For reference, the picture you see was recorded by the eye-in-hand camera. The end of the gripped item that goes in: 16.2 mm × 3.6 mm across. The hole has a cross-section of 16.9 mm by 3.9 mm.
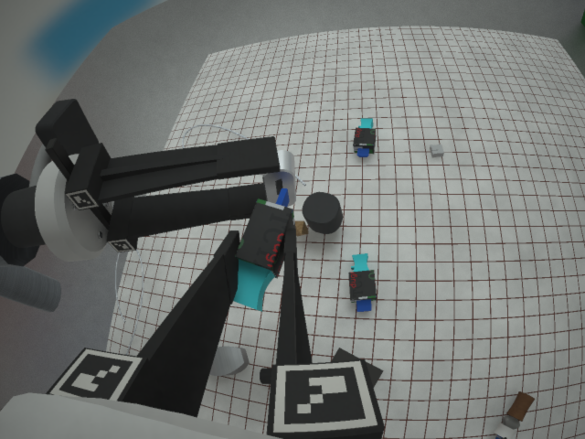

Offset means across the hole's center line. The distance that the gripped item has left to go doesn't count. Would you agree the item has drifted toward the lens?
Yes

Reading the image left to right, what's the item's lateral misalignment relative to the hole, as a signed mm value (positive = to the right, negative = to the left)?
+3.4 mm

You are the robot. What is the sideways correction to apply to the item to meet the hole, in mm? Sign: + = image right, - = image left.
-3.4 mm

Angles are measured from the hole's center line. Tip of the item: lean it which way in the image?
Left

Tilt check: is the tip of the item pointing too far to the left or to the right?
right

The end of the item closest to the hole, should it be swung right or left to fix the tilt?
It should be swung left.

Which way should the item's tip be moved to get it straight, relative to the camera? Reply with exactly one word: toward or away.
away

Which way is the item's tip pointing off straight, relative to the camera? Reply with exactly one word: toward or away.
toward

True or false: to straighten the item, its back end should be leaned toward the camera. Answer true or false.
true
